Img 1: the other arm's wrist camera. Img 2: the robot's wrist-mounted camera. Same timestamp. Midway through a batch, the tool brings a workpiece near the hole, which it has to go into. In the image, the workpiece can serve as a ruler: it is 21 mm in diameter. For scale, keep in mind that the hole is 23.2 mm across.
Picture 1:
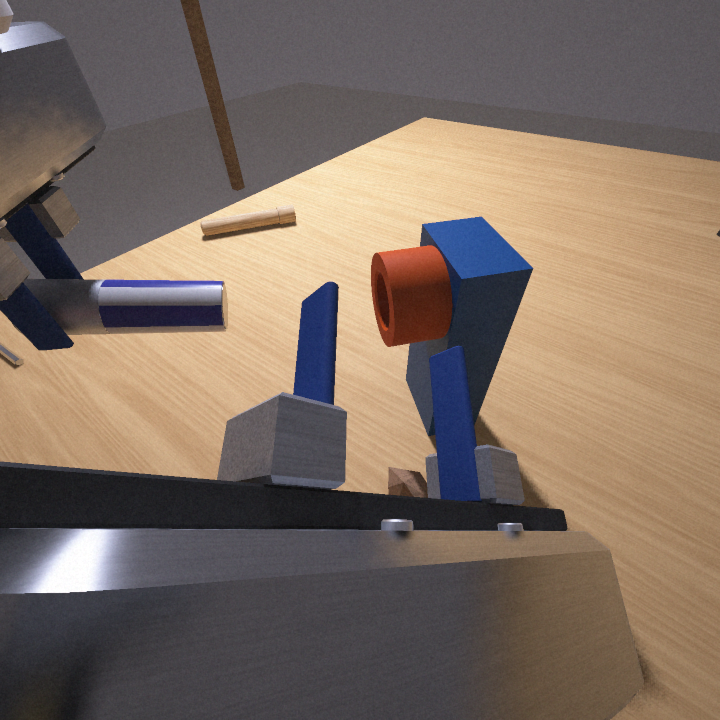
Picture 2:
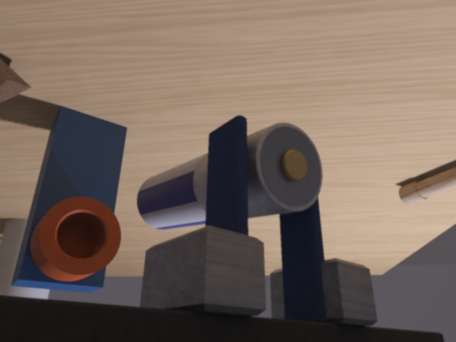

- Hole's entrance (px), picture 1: [381, 300]
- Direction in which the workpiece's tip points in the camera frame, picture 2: [-0.57, 0.18, 0.80]
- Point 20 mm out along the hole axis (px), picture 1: [333, 308]
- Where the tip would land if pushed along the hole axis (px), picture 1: [374, 284]
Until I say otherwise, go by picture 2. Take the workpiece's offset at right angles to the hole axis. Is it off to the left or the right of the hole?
right
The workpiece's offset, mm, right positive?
12.3 mm
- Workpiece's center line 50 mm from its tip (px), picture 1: [87, 307]
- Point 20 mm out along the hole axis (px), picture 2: [95, 224]
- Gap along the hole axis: 63.9 mm
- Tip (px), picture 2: [162, 201]
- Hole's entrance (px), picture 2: [82, 234]
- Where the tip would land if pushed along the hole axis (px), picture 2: [107, 238]
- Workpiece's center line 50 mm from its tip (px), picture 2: [240, 180]
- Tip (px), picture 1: [225, 306]
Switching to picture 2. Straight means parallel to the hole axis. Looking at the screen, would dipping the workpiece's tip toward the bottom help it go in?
Yes
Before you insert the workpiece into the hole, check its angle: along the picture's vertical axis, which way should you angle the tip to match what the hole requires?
Down
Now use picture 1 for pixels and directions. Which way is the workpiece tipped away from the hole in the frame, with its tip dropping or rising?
dropping
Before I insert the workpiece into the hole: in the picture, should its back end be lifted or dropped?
Dropped
